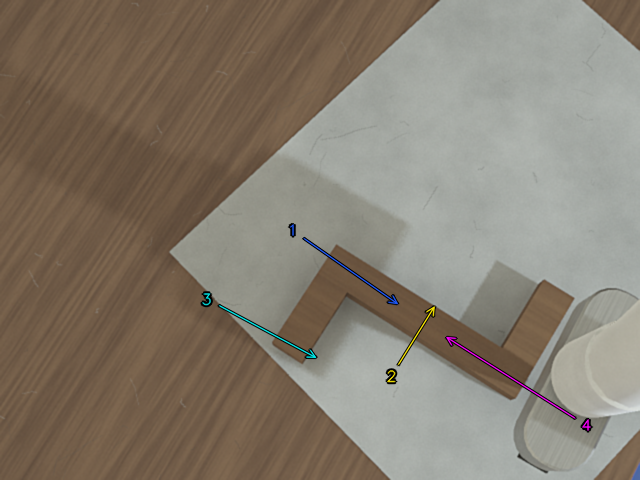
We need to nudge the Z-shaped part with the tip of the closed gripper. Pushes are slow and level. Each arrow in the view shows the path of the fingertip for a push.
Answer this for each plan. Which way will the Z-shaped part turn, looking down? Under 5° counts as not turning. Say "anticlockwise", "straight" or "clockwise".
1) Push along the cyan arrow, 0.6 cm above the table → anticlockwise
